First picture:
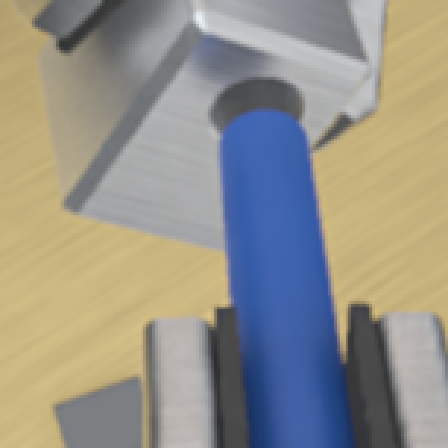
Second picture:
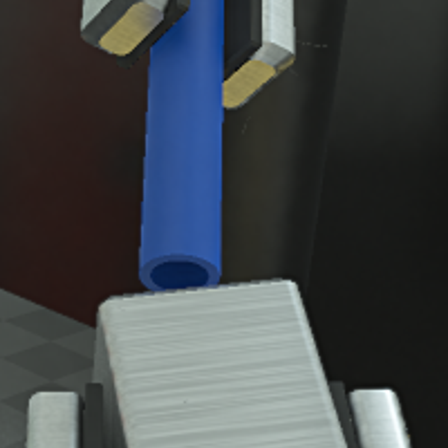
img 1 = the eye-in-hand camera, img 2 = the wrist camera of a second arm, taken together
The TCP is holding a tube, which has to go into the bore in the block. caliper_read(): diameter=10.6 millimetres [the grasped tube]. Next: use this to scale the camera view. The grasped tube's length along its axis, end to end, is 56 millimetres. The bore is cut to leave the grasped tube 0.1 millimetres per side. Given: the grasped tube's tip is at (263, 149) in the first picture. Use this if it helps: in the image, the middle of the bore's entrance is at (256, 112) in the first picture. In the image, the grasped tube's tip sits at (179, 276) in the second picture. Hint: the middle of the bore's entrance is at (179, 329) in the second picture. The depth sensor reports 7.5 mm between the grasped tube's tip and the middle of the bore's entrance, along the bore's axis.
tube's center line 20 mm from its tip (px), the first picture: (276, 258)
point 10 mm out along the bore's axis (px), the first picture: (273, 174)
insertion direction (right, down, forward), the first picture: [-0.19, -0.74, 0.65]
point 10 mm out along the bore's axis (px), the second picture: (164, 267)
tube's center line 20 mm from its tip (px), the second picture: (183, 153)
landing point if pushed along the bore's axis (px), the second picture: (191, 322)
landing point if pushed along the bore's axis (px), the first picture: (250, 103)
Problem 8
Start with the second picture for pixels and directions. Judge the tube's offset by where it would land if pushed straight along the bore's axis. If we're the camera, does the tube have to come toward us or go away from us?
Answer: away from us
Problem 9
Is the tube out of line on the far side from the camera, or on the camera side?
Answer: On the camera side, 0.8 mm.
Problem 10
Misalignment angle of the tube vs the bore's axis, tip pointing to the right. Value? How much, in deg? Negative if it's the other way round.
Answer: -13
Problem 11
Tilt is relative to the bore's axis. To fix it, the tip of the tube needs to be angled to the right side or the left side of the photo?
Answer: It needs to be angled to the right side.
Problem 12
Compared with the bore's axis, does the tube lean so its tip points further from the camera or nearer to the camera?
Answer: further
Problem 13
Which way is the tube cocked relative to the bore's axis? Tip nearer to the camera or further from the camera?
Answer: further
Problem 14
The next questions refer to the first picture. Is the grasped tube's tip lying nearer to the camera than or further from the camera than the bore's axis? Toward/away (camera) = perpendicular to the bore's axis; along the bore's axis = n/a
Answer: nearer
